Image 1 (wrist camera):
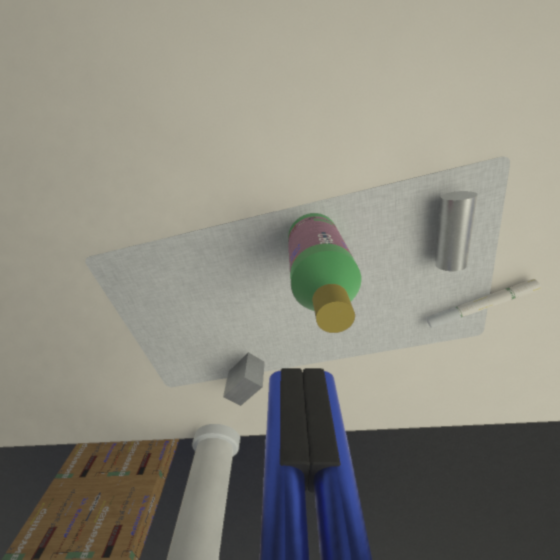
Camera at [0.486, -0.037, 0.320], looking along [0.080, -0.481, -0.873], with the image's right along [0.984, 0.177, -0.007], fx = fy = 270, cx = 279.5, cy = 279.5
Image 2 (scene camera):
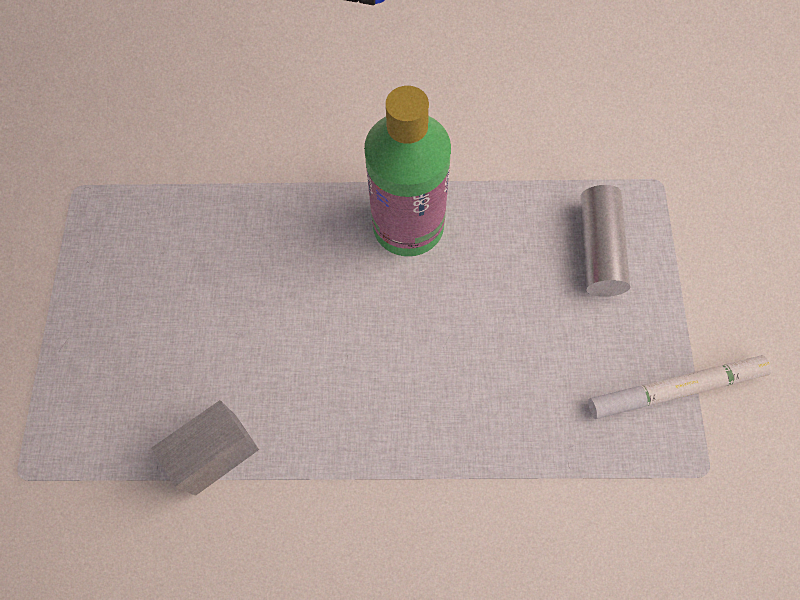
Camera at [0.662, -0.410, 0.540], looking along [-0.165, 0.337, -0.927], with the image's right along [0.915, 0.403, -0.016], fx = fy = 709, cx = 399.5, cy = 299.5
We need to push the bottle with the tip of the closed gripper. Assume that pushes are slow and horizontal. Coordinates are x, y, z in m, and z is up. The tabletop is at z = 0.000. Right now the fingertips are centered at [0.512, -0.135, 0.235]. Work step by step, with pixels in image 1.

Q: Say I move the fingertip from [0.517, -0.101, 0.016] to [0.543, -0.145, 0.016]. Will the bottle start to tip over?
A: Center of mass: [319, 260]
Path: [300, 199] to [313, 240]
The push is 0.016 m up, and the edge of the base is 0.031 m past the center of mass.
Tipping takes table friction over about 1.9, and most tables have less.
Answer: No.
